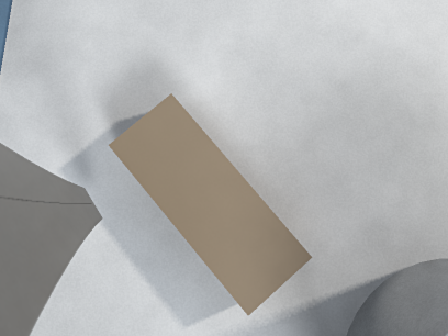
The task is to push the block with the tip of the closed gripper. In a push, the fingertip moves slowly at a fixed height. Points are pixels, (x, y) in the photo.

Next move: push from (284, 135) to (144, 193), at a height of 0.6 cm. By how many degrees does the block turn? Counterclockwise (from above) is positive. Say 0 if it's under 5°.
36
